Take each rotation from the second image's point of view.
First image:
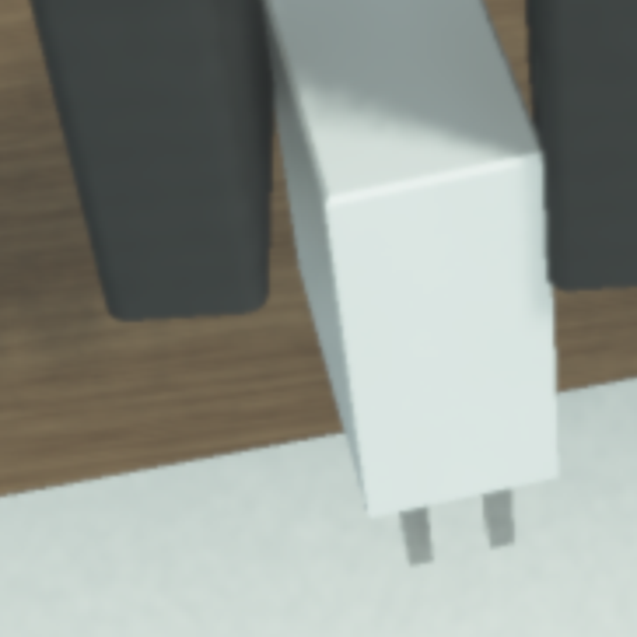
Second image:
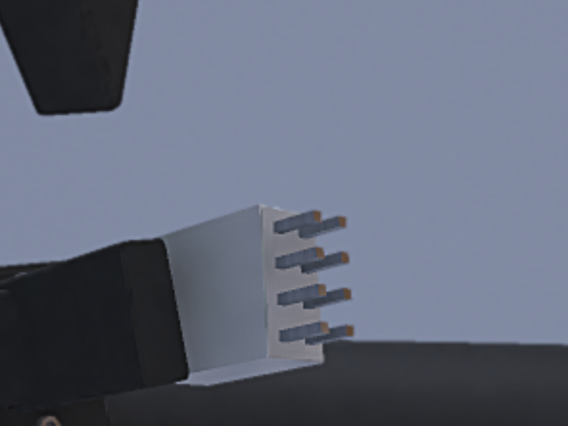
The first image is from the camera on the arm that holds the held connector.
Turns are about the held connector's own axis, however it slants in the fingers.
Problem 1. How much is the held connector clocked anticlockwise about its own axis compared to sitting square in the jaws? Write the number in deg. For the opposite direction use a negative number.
-11

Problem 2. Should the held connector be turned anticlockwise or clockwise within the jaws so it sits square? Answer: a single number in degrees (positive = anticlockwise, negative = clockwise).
11
